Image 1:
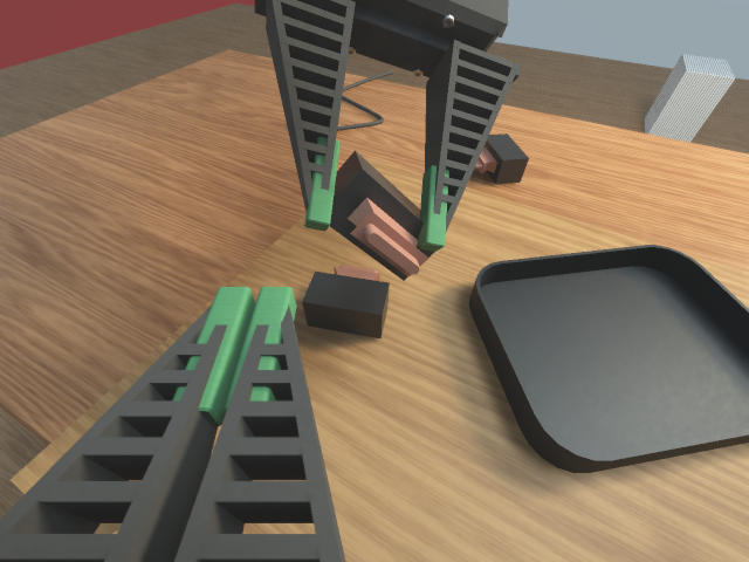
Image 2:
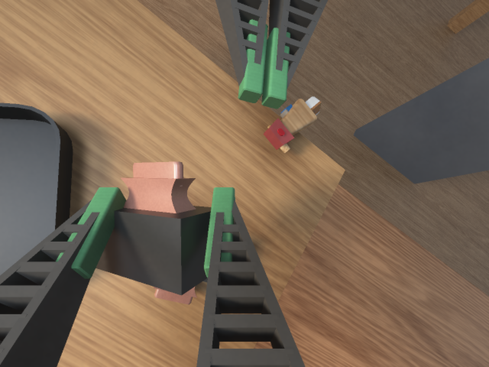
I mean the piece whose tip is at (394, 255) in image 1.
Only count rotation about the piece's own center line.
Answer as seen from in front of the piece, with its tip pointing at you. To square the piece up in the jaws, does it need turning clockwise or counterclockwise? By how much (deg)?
counterclockwise, 27 degrees

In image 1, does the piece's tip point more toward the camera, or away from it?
toward
